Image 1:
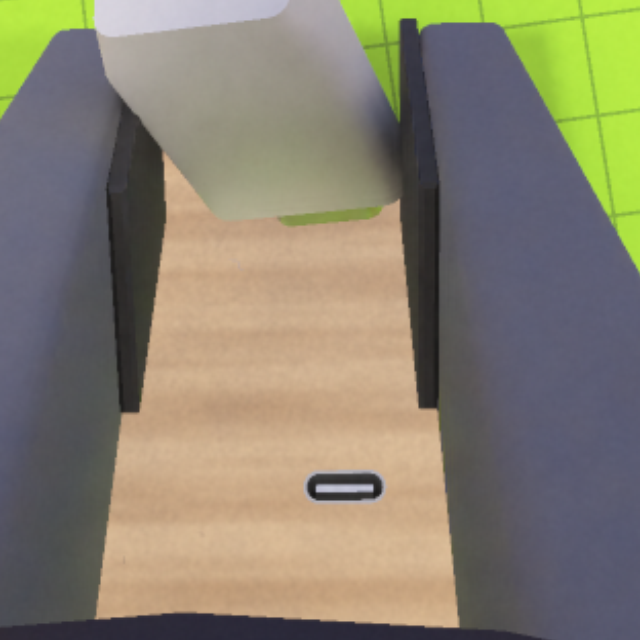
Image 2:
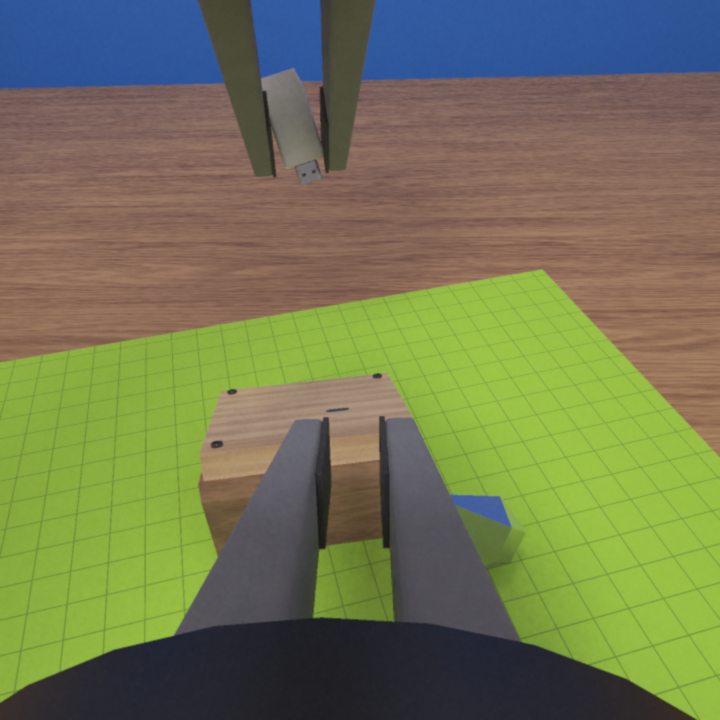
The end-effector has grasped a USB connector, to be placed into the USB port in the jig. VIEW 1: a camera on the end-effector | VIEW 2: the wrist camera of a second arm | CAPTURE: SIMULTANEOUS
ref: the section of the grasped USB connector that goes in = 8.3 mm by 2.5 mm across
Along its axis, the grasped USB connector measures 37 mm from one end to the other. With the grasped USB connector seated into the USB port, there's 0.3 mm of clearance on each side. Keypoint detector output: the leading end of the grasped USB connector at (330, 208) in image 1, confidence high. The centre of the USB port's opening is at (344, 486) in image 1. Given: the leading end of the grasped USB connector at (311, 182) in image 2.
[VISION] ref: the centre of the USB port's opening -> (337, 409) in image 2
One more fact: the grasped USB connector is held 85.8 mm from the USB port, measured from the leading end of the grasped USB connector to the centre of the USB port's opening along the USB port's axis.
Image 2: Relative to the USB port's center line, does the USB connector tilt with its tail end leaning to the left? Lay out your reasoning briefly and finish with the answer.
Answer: Leading end at (311, 182)
30 mm back along its center line: (283, 94)
If it were straight, that would be at (302, 91)
The difference has a component of 19.6 px to the left
At about 2.94 px/mm, that's 19.6 / 2.94 = 6.7 mm
Its tail end leans asin(6.7 / 30) = 13° that way, so its leading end points to the right
Final answer: Yes

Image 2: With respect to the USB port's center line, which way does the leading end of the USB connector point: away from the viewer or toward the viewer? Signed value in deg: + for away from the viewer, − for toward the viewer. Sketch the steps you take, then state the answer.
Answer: If it were straight, the USB connector would be seen about 91° from end-on
It's seen about 90° from end-on
Its tail end leans 91 - 90 = 1° toward the viewer, so its leading end points away from the viewer
Final answer: 1

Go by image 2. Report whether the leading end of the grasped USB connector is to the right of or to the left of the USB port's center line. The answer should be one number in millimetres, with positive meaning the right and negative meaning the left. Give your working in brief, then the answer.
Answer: Leading end at (311, 182), USB port at (337, 409)
Gap along the axis ≈ 85.8 mm
Pushed straight in, it lands at (334, 410)
Its miss has a component of 3.6 px to the left
Scale that way ≈ 2.55 px/mm
Offset = 3.6 / 2.55 = 1.4 mm
Final answer: -1.4
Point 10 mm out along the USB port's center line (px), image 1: (345, 464)
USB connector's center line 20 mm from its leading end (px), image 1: (262, 100)
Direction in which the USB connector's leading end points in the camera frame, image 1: [0.24, 0.51, 0.83]
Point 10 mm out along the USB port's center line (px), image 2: (335, 385)
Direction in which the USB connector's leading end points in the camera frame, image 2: [0.30, 0.91, 0.29]
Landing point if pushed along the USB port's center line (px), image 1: (332, 489)

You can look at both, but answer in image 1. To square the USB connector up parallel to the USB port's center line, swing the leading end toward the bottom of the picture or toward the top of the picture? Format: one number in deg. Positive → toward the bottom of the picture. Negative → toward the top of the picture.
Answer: 1
